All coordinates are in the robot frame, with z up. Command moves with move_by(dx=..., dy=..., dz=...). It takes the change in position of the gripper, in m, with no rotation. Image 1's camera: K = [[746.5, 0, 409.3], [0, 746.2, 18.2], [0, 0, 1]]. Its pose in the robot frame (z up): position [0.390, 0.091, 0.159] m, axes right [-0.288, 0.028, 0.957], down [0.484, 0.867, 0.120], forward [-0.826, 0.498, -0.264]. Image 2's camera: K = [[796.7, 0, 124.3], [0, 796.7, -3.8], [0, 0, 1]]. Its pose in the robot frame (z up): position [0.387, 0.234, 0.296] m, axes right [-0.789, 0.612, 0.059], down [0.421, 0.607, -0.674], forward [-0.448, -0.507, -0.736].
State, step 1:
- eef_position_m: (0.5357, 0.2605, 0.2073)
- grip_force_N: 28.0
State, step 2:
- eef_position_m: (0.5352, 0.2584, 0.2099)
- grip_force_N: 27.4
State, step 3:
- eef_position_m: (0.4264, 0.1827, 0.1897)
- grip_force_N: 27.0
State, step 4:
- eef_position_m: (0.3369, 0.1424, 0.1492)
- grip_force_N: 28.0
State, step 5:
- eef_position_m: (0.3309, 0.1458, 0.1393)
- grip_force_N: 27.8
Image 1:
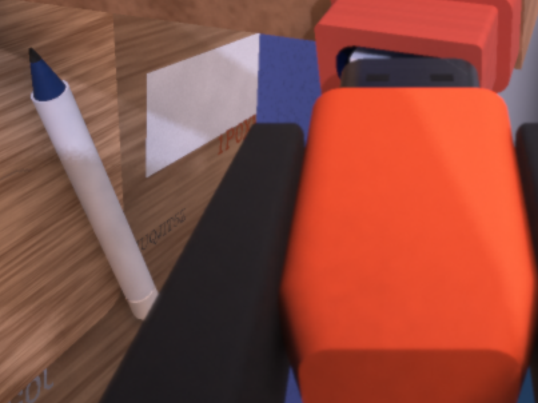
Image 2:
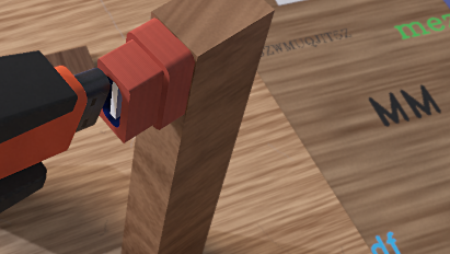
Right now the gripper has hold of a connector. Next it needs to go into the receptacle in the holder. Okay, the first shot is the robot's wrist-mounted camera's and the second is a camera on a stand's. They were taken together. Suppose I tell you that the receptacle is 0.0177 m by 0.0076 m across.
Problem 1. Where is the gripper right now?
(0.3309, 0.1458, 0.1393)
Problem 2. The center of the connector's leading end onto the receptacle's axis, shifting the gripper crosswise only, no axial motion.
move_by(dx=0.0000, dy=0.0021, dz=-0.0030)
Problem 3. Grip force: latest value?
27.8 N
